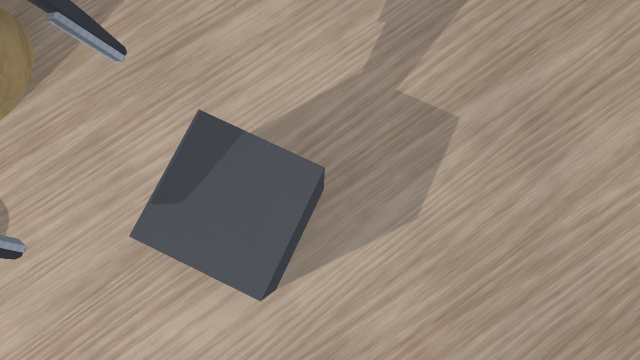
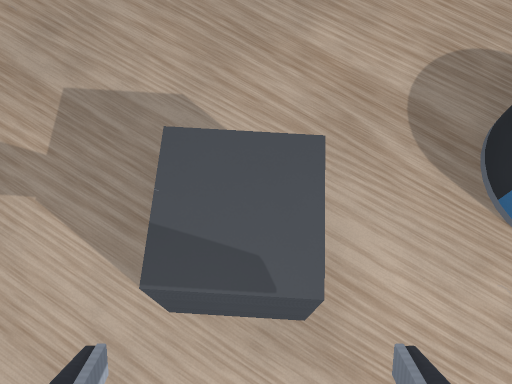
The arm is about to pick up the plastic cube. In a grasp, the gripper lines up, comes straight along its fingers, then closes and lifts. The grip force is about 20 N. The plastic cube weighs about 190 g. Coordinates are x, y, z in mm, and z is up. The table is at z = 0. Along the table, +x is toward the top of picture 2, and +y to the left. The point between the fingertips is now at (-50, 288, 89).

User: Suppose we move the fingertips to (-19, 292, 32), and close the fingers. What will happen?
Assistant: It's held firmly, and lifts cleanly.

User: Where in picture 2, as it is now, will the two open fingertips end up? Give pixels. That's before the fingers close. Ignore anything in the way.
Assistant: (150, 276) and (330, 276)

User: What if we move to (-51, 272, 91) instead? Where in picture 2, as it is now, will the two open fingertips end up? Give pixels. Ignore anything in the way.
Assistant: (170, 363) and (458, 363)

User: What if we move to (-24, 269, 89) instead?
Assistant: (189, 252) and (450, 252)

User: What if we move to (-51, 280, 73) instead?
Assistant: (153, 364) and (404, 365)

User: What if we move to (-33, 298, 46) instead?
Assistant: (120, 308) and (322, 309)
